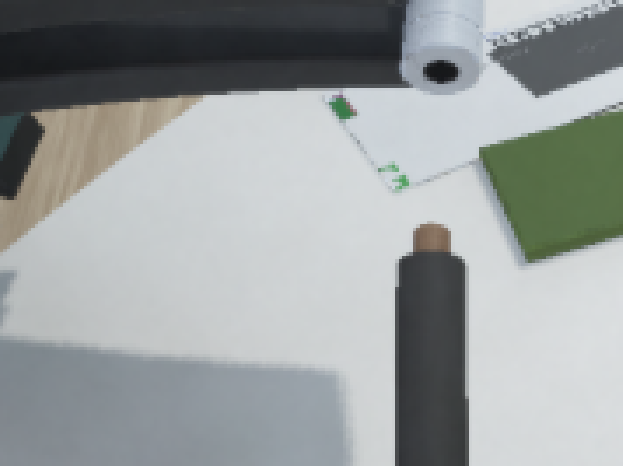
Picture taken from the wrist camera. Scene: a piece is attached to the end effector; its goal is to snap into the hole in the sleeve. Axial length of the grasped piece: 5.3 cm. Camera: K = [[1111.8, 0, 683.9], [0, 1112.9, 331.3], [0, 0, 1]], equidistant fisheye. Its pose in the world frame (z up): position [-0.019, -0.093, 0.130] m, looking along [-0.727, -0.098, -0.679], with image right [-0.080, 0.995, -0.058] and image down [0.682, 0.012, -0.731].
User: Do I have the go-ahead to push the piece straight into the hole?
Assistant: No. Swing the piece's tail end 2° toward the viewer, pivoting on its leading end. Move the piece 1 mm away from the viewer. Then push it straight in.
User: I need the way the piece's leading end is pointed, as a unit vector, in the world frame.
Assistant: [-0.90, -0.14, 0.41]
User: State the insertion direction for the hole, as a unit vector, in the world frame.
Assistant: [-0.92, -0.13, 0.37]
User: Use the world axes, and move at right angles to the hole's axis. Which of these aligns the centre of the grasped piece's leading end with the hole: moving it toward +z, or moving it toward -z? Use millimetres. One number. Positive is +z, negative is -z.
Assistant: -1
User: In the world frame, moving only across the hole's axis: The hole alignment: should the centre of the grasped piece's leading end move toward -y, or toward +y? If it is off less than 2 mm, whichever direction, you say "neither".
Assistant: neither
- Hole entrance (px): (441, 71)
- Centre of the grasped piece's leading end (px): (432, 231)
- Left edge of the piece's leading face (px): (413, 231)
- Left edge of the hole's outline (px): (422, 71)
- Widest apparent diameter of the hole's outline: 37 px
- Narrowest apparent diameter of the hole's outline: 23 px
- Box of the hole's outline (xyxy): [422, 59, 460, 83]
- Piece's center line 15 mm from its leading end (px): (431, 347)
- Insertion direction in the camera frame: [-0.08, -0.90, 0.43]
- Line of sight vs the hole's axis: 51°
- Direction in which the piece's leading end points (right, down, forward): [-0.09, -0.92, 0.39]
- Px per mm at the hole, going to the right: 7.5
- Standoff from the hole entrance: 25 mm
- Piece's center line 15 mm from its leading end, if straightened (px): (428, 345)
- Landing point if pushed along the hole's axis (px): (440, 65)
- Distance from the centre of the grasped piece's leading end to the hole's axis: 1 mm
